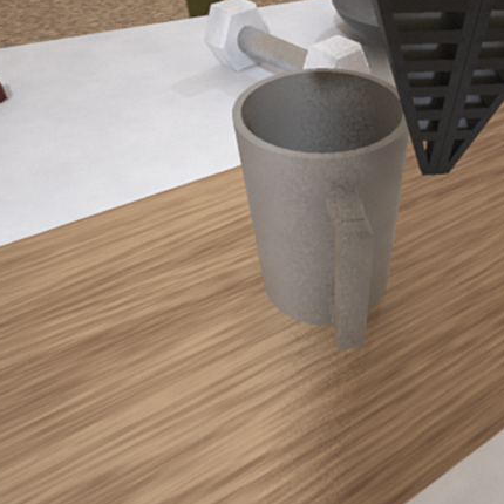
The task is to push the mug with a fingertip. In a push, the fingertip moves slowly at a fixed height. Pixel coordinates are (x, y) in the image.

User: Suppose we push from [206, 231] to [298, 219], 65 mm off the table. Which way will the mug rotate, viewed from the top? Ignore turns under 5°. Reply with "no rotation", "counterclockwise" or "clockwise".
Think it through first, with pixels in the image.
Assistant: In the image, it goes mostly right.
The center of mass is at [327, 223]. Projected to the push's height, it's at [326, 191].
The push's line passes below the center of mass.
Pushing right, below the center of mass, turns it counterclockwise.
Answer: counterclockwise
